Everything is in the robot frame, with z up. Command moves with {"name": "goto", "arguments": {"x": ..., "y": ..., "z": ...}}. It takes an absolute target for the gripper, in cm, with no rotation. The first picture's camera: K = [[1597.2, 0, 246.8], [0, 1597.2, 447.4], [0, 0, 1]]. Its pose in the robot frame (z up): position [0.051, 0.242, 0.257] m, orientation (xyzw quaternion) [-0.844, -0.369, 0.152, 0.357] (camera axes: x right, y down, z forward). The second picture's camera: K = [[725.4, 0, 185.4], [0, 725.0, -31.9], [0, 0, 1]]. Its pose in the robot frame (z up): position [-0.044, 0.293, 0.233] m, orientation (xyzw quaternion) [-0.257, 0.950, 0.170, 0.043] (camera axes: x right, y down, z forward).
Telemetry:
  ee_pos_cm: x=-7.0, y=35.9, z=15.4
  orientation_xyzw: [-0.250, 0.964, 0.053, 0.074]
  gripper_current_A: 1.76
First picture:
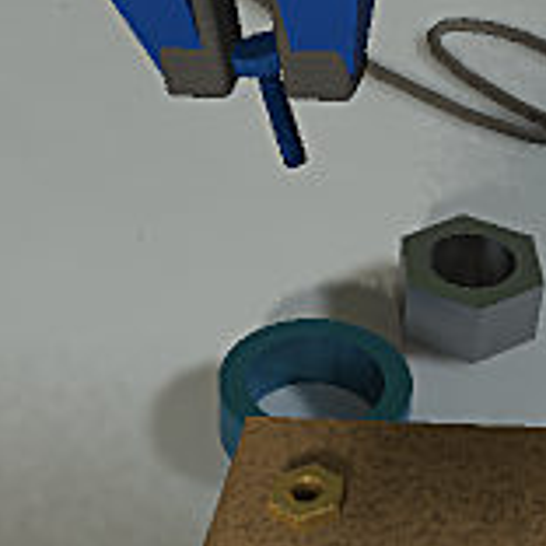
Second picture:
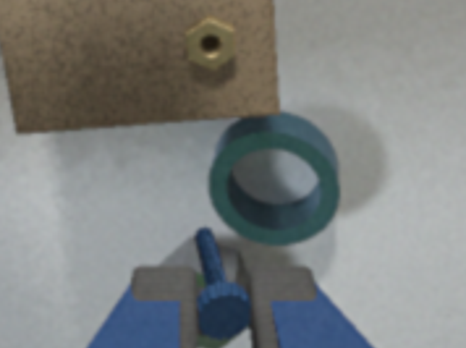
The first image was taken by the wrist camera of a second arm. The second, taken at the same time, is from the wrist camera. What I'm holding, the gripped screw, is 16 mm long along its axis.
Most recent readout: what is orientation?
[-0.250, 0.964, 0.053, 0.074]

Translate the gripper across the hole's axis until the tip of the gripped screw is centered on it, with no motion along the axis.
{"name": "goto", "arguments": {"x": -6.7, "y": 34.9, "z": 15.3}}

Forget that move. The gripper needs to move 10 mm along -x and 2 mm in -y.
{"name": "goto", "arguments": {"x": -8.0, "y": 35.7, "z": 15.4}}
